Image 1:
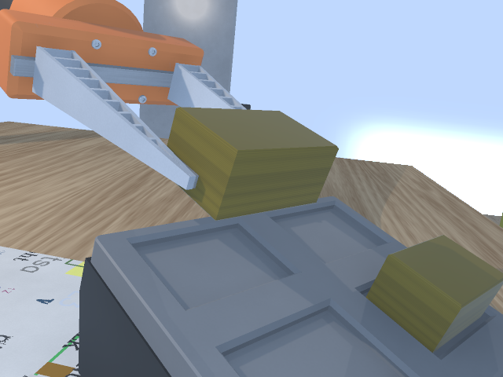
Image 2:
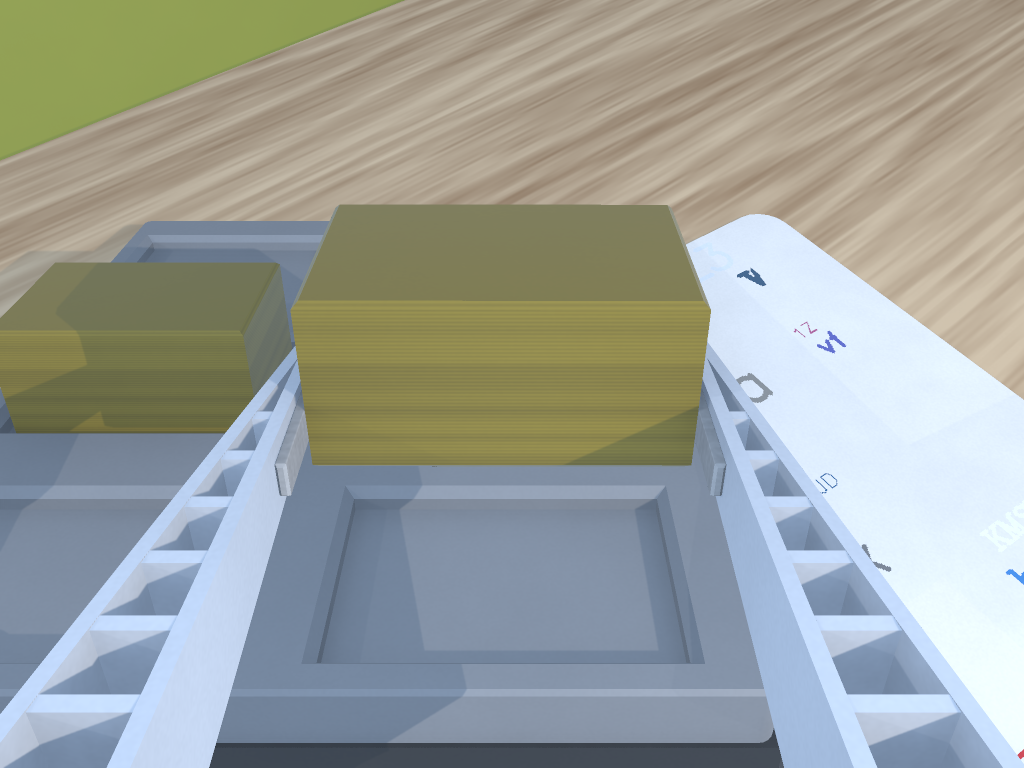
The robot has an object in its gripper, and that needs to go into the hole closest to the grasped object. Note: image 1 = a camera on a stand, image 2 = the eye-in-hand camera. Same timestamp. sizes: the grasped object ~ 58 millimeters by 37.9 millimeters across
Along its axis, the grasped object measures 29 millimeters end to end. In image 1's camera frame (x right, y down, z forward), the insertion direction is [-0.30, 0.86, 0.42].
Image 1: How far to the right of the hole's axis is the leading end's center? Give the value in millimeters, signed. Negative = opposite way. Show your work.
Leading end at (241, 188), hole at (217, 256)
Gap along the axis ≈ 36.6 mm
Pushed straight in, it lands at (218, 256)
Its miss has a component of 1.2 px to the right
Scale that way ≈ 2.18 px/mm
Offset = 1.2 / 2.18 = 0.6 mm
Final answer: 0.6
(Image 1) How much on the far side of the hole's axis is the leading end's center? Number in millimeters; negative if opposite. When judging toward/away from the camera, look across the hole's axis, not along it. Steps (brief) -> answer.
Image 1: leading end at (241, 188), hole at (217, 256)
Image 2: leading end at (503, 402), hole at (504, 564)
Let g be the gap along the axis, d the offset away from image 1's camera, and s the offset to the right in image 1
s ≈ 0.6 mm
In image 1 it looks 30.1 mm out along the axis: 0.83 g + 0.56 d = 30.1
In image 2 it looks 27.2 mm out along the axis: 0.73 g - 0.45 d + 0.52 s = 27.2
Solving: g = 36.6 mm, d = -0.4 mm
Final answer: -0.4
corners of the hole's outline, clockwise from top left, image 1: (132, 240), (239, 220), (296, 270), (187, 306)
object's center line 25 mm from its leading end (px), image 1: (259, 135)
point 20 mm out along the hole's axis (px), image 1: (229, 220)
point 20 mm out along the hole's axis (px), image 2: (503, 481)
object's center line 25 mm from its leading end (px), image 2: (502, 268)
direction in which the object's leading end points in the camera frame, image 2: [0.00, 0.85, 0.53]
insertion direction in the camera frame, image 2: [0.00, 0.85, 0.53]
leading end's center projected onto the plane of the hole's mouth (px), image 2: (504, 561)
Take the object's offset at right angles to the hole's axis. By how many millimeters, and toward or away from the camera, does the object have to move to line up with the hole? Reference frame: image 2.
0.7 mm toward the camera.
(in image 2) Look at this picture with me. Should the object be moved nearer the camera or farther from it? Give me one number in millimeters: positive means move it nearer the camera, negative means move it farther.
+0.7 mm
